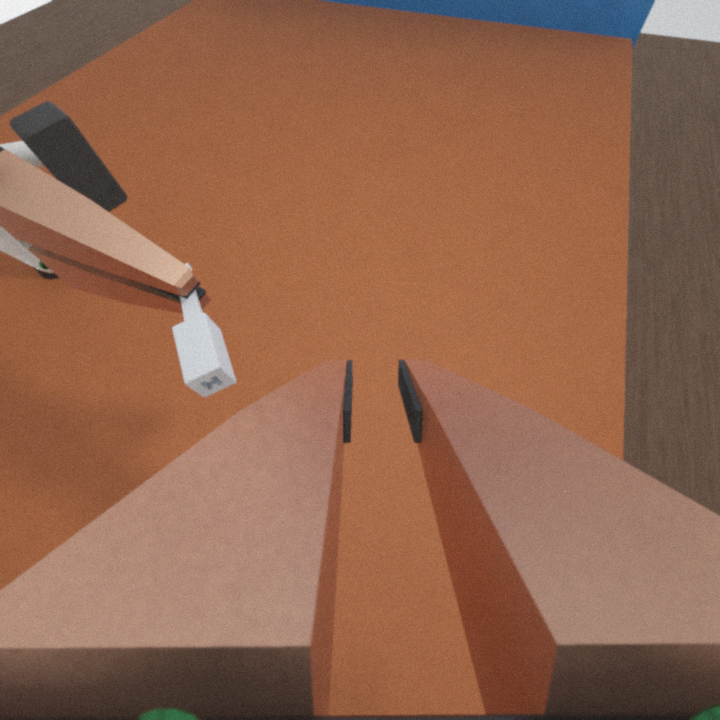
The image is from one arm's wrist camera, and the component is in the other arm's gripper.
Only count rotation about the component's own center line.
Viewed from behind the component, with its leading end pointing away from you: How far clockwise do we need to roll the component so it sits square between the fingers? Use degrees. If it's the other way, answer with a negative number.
-5
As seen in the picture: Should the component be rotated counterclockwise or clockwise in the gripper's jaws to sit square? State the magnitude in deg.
Clockwise, 5°
